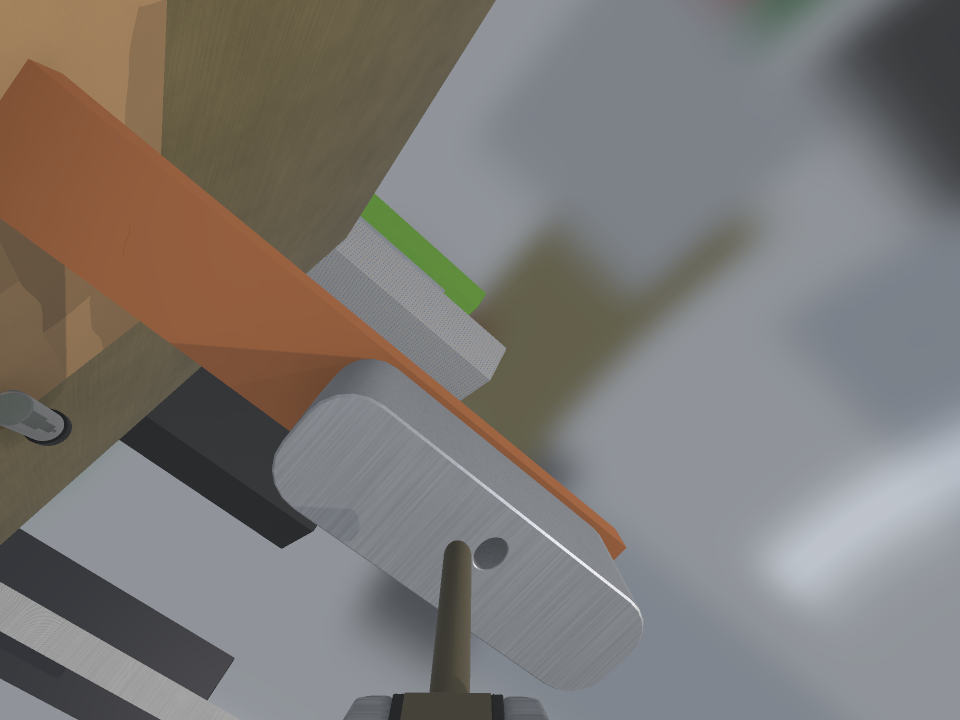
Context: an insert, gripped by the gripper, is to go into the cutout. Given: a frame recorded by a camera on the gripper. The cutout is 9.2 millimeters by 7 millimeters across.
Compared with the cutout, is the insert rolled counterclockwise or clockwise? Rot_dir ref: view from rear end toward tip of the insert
Counterclockwise
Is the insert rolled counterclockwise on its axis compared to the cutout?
Yes
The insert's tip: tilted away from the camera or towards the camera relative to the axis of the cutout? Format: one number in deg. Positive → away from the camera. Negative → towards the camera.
2
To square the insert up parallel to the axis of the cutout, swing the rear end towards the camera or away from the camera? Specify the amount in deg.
2° away
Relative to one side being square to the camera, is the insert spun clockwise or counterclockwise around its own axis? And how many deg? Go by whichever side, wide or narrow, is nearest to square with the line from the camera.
2° counterclockwise
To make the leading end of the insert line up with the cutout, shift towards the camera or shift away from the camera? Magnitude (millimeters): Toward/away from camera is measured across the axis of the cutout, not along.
7.6 mm away
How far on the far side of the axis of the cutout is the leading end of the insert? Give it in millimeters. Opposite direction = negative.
-7.6
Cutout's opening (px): [490, 554]
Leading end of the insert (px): [457, 557]
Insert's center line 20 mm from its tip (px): [453, 628]
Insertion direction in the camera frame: [-0.07, -0.23, 0.97]
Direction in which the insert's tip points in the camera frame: [-0.01, -0.21, 0.98]
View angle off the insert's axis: 34°
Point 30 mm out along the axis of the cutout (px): [507, 658]
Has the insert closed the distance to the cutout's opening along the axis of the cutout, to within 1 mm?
No
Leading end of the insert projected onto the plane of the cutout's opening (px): [456, 528]
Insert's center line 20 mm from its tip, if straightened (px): [461, 630]
